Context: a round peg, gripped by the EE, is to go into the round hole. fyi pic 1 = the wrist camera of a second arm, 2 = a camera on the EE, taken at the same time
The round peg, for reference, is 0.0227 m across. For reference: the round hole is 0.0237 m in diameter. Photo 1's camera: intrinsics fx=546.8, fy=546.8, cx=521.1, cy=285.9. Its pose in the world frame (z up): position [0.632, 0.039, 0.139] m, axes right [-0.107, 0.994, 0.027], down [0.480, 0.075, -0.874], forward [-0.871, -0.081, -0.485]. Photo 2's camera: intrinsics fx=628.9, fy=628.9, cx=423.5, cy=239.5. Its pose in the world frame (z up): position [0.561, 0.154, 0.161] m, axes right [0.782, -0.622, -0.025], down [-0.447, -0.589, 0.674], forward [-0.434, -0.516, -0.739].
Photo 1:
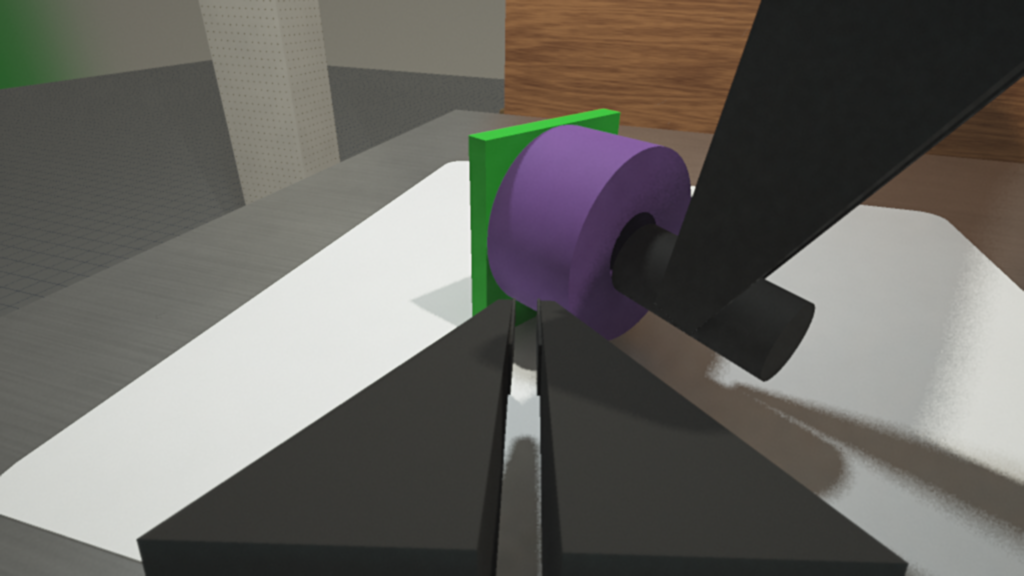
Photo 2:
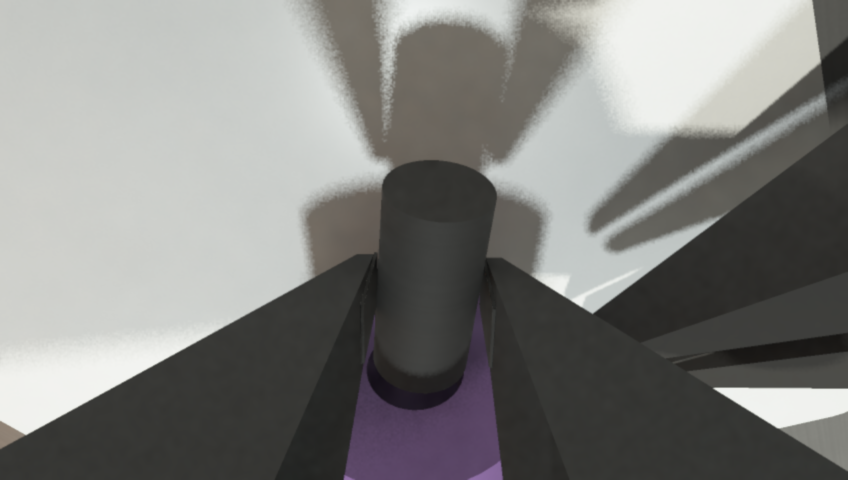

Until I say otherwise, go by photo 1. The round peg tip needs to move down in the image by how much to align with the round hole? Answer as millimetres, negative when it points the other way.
-2.1

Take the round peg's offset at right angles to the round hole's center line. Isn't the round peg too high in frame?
No

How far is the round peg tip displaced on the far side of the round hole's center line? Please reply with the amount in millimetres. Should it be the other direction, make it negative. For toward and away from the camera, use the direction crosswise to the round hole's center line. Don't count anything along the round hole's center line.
-0.1

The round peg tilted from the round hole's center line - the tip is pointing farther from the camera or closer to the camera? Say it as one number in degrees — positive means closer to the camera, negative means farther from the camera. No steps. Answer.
-1

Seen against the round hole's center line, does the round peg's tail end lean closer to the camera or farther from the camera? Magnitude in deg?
closer, 1 deg
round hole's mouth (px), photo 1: (634, 249)
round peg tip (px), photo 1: (637, 258)
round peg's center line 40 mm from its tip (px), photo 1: (759, 326)
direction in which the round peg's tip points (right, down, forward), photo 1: [-0.65, -0.46, 0.61]
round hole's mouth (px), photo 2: (415, 367)
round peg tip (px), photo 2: (420, 355)
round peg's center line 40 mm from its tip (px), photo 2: (435, 221)
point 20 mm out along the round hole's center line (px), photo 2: (415, 313)
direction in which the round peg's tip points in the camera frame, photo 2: [-0.08, 0.80, 0.60]
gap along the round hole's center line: 2.4 mm
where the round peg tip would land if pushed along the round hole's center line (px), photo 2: (420, 361)
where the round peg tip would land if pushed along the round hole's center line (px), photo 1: (631, 256)

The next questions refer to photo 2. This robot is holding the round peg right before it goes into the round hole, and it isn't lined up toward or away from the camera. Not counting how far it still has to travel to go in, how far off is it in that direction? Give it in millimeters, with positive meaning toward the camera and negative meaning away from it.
-1.7 mm

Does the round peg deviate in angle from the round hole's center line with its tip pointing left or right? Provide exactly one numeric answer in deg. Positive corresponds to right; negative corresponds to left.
-4
